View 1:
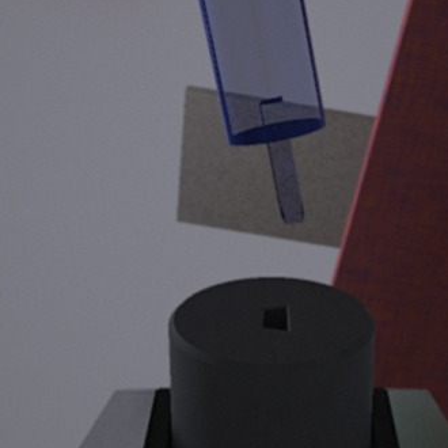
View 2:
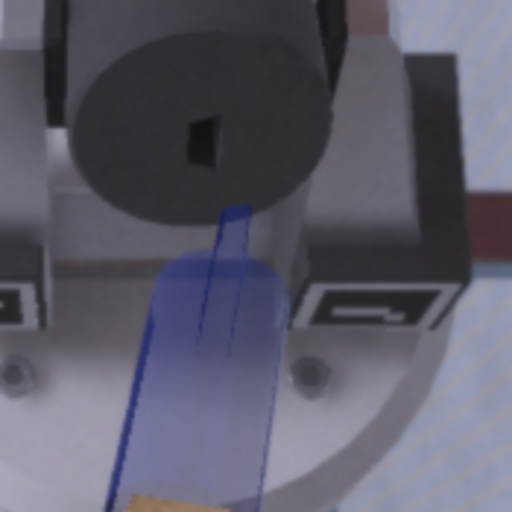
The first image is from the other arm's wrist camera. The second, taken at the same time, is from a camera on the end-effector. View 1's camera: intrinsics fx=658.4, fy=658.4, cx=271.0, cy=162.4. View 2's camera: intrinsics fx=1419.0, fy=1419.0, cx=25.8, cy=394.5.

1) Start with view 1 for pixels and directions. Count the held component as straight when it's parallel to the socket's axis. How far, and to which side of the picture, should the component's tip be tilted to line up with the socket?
11° to the left
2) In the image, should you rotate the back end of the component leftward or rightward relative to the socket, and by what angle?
Rightward, 11°
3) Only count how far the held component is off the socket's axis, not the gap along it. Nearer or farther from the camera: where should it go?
nearer
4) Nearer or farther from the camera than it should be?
farther
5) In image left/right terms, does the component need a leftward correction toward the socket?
Yes
